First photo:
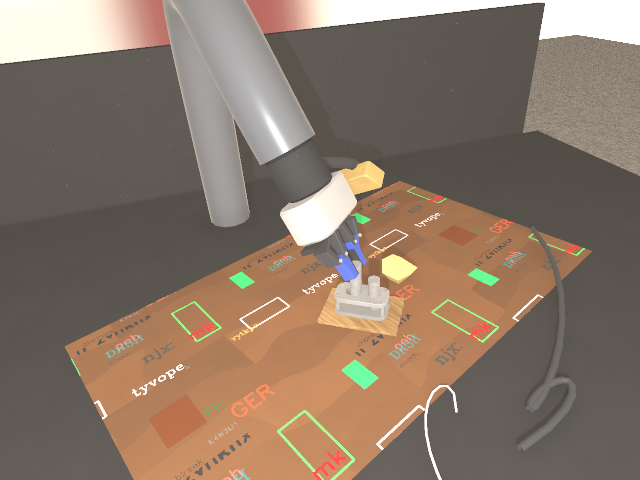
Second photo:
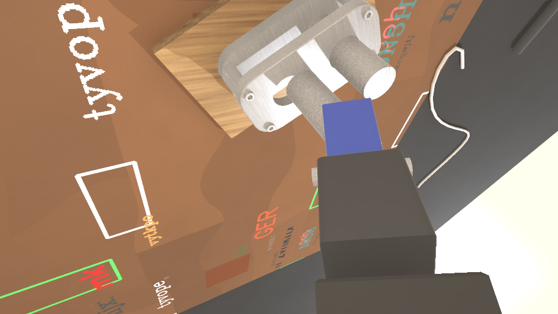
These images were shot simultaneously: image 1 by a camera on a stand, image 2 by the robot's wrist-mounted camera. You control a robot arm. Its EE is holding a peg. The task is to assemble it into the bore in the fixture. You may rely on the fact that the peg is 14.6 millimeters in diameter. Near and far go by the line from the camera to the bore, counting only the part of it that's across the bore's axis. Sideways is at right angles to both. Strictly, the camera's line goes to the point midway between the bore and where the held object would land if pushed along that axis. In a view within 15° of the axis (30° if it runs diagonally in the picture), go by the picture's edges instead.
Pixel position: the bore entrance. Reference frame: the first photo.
(351, 291)

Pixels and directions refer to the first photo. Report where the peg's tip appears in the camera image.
(356, 292)

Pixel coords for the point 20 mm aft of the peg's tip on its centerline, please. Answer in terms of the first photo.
(355, 279)

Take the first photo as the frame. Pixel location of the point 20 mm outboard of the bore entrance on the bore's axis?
(351, 278)

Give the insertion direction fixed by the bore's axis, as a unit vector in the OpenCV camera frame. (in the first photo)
[0.07, 0.85, 0.53]

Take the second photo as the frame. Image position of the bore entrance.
(288, 91)

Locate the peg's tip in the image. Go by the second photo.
(301, 85)

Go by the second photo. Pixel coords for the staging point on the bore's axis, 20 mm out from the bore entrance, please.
(313, 121)

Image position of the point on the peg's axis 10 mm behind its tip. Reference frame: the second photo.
(313, 99)

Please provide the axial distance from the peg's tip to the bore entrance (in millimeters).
0

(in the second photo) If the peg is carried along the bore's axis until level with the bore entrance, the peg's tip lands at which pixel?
(300, 85)

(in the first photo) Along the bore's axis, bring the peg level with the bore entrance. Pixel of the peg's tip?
(356, 292)

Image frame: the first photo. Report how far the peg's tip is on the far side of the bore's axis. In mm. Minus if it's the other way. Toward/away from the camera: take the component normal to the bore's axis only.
-3

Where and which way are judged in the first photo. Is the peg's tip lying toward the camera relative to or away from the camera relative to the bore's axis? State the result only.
Toward

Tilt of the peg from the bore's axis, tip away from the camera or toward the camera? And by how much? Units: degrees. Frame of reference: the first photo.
1° away

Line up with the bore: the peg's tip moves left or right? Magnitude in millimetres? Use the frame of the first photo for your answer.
5 mm left

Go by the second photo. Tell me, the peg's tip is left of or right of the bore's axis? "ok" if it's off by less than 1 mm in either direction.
Right

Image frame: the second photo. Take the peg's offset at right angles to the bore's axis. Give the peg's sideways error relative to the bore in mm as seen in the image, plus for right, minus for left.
+5 mm
